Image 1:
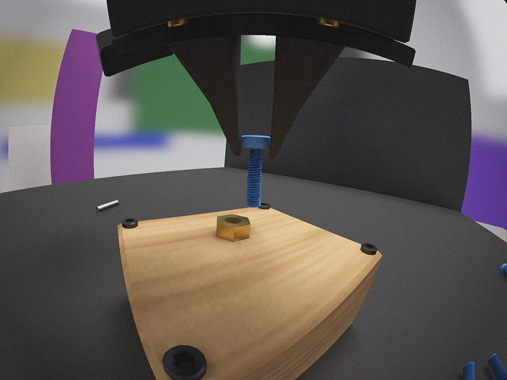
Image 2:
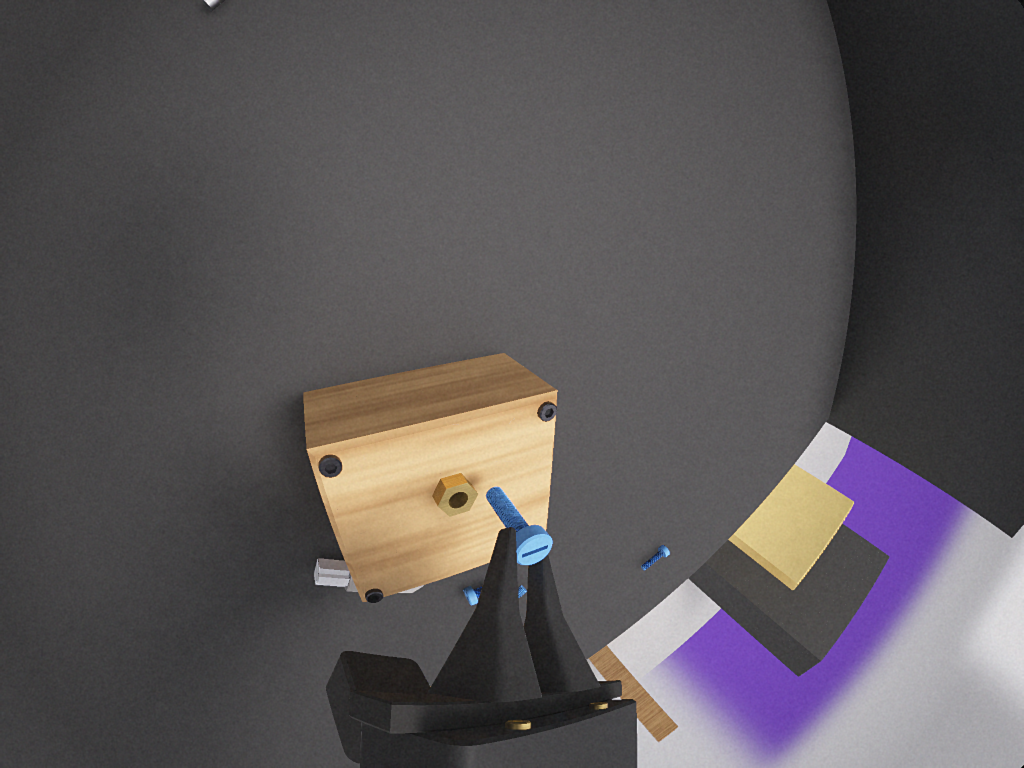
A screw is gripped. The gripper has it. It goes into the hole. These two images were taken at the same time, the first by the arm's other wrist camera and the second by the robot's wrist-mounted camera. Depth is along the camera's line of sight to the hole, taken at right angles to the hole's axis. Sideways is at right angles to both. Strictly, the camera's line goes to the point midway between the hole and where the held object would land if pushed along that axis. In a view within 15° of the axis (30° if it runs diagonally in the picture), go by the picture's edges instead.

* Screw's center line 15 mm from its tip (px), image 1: [254, 168]
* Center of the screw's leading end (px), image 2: [493, 493]
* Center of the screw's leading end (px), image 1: [253, 205]

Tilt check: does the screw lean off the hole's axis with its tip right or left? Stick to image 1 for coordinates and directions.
Right

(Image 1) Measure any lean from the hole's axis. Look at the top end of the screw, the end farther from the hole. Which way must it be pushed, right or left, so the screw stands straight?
Right
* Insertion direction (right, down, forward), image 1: [-0.09, 0.97, 0.21]
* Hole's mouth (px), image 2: [458, 500]

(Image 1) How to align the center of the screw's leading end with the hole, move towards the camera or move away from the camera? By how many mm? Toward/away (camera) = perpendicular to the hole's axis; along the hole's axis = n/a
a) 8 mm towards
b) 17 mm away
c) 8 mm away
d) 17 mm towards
a

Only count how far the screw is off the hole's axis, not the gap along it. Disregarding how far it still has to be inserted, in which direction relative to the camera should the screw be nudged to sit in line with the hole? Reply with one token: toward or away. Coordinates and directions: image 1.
toward
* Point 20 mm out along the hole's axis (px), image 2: [484, 541]
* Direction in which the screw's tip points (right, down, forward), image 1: [-0.03, 0.98, 0.21]
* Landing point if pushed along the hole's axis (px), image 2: [488, 486]
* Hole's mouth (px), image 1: [233, 220]
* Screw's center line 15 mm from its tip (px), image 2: [514, 522]
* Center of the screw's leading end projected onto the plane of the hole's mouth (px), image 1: [252, 214]
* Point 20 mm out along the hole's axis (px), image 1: [237, 166]

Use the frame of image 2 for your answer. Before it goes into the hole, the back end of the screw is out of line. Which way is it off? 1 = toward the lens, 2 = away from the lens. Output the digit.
1

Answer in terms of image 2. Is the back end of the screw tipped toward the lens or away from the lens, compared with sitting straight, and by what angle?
Toward the lens, 3°
